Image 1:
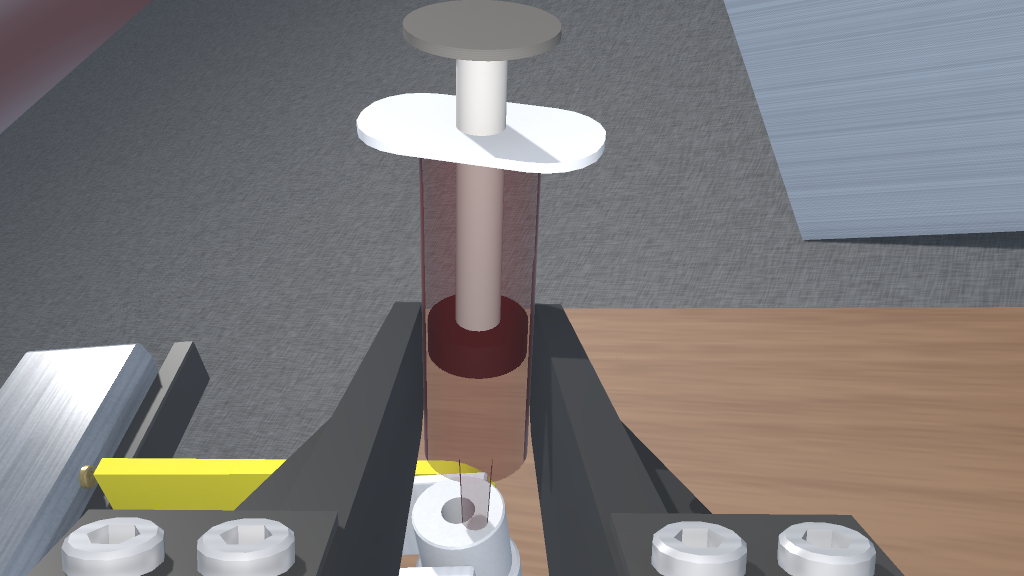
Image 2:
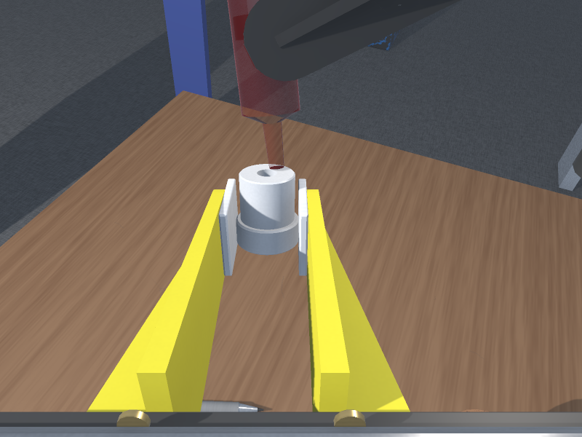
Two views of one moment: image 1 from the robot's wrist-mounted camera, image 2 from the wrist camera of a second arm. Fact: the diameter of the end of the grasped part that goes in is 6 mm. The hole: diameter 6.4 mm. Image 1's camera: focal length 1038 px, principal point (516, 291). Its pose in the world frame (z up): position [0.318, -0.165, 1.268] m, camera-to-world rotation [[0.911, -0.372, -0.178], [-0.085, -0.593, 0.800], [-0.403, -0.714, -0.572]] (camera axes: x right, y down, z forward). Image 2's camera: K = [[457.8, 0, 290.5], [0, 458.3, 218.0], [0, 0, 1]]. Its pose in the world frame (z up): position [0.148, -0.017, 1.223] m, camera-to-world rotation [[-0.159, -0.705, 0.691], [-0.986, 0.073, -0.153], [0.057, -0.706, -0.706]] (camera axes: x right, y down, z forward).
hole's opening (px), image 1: (458, 510)
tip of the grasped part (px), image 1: (475, 520)
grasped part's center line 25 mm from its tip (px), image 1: (476, 414)
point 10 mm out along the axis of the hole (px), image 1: (451, 473)
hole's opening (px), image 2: (267, 172)
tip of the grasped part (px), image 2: (276, 167)
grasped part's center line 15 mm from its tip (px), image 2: (271, 120)
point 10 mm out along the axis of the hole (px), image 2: (266, 141)
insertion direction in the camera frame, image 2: [-0.01, 0.90, 0.44]
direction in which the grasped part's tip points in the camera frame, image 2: [0.09, 0.94, 0.34]
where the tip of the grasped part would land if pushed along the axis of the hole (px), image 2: (276, 169)
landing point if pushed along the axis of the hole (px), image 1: (475, 522)
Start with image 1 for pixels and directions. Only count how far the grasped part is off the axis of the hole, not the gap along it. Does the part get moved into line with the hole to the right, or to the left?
left
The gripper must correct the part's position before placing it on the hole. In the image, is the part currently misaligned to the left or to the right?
To the right
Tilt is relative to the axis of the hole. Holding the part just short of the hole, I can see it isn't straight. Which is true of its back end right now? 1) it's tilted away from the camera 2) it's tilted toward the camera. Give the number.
1
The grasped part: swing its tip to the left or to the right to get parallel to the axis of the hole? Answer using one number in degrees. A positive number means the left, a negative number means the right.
-8
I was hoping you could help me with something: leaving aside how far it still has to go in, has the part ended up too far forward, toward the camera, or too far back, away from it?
forward
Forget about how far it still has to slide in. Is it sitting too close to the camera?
Yes
